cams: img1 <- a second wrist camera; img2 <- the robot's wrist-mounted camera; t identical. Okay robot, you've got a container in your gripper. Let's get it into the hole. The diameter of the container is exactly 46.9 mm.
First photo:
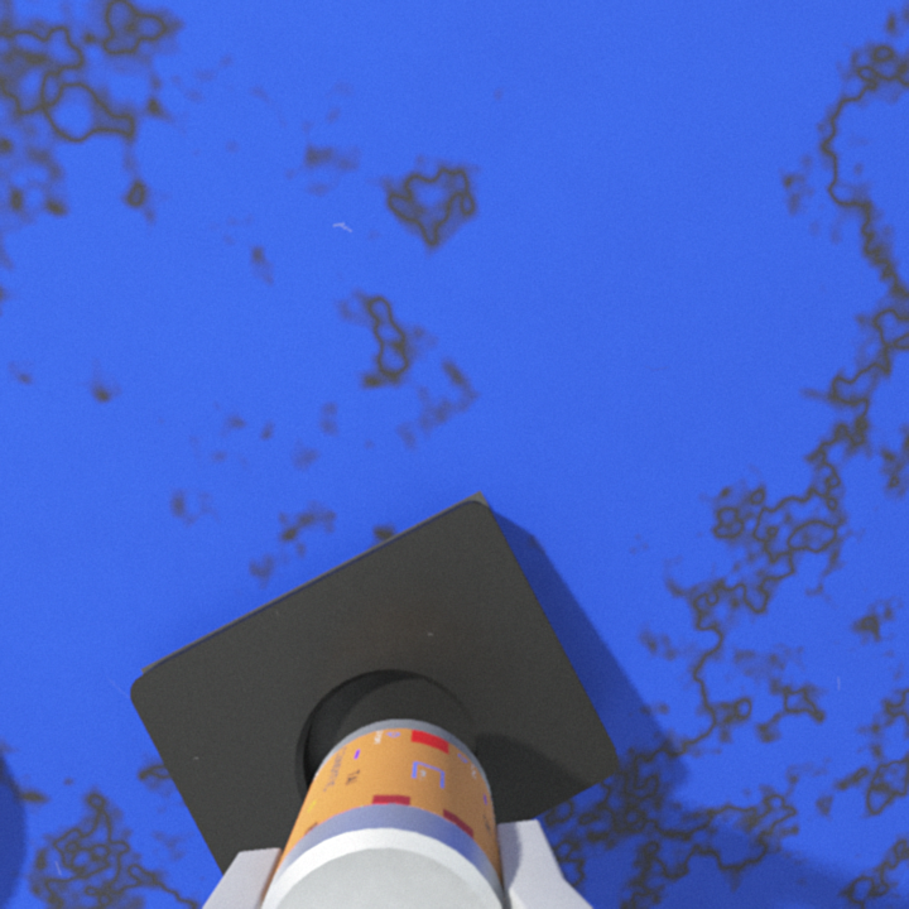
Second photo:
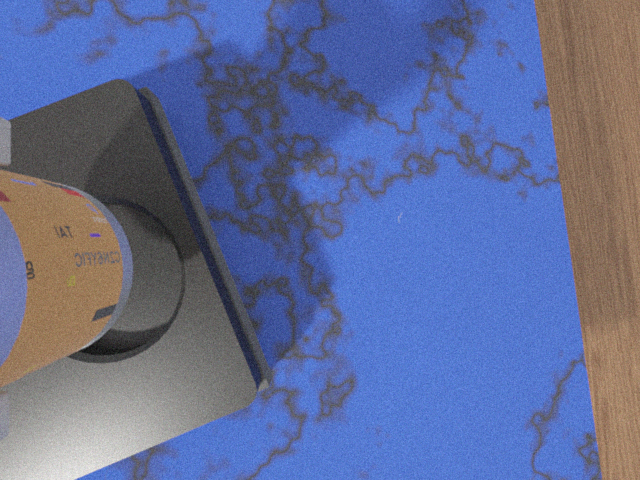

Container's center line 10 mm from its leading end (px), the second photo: (20, 272)
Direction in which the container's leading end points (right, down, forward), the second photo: [-0.03, 0.00, 1.00]
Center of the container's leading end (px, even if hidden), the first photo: (401, 806)
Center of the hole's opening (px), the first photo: (389, 764)
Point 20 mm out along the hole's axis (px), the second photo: (61, 286)
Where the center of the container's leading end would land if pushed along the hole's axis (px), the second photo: (99, 264)
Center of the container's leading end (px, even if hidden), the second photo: (49, 269)
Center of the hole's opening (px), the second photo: (101, 279)
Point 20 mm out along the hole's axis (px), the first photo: (383, 803)
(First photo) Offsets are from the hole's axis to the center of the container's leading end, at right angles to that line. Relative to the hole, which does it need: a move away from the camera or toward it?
away
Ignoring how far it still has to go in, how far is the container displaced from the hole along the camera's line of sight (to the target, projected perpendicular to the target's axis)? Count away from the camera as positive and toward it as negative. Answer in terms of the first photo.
-1.9 mm
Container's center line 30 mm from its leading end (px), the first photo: (390, 891)
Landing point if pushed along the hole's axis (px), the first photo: (406, 760)
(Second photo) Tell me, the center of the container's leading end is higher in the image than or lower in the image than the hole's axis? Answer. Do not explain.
Higher
